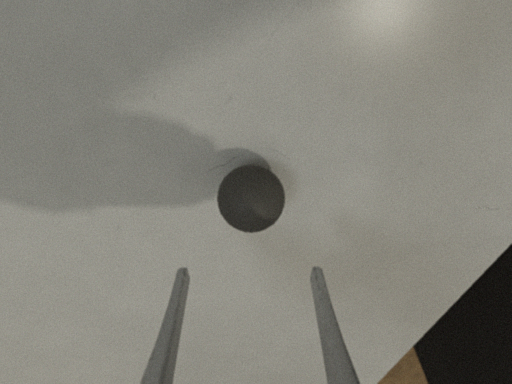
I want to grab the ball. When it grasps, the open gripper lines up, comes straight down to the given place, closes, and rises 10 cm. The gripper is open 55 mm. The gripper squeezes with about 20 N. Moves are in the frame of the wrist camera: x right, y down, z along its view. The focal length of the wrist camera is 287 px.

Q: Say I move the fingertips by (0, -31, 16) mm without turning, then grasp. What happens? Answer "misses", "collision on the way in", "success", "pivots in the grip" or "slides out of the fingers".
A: success
